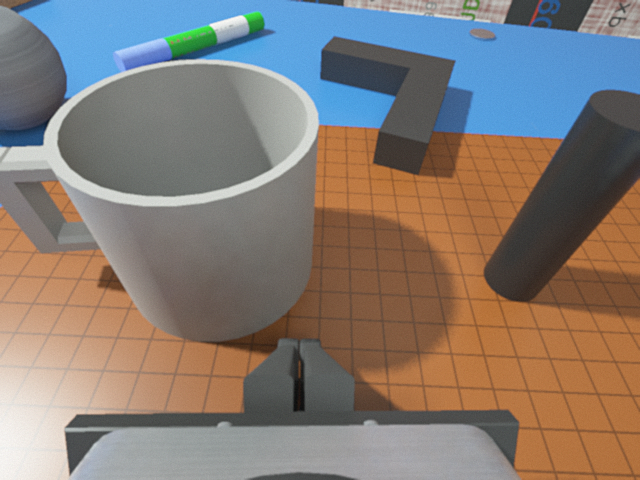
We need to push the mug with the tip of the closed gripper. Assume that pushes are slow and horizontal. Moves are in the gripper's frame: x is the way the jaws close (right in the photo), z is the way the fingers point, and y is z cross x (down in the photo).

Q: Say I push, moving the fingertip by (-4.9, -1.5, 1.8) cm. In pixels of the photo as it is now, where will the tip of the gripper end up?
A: (178, 308)

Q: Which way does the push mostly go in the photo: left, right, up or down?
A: left

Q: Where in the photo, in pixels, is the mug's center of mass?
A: (198, 214)

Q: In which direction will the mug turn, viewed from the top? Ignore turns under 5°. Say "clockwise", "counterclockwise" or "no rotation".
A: clockwise

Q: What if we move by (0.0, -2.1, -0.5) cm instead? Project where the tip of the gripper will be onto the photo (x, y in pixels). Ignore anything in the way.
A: (300, 313)

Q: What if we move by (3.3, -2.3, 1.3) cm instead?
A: (382, 293)
